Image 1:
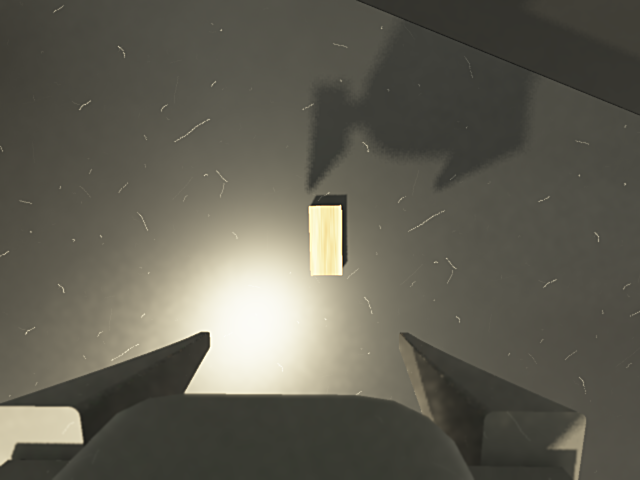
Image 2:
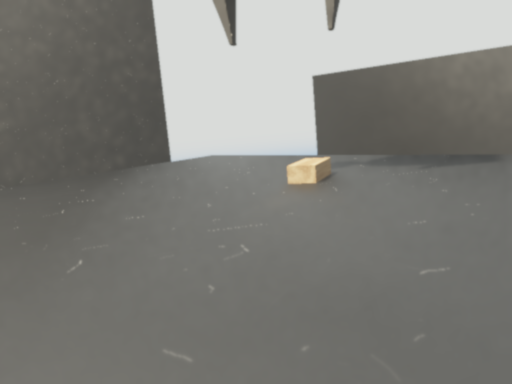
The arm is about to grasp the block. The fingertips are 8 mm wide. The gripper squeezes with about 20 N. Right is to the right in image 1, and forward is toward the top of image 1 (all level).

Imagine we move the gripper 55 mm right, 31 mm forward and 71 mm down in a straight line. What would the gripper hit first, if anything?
Nothing
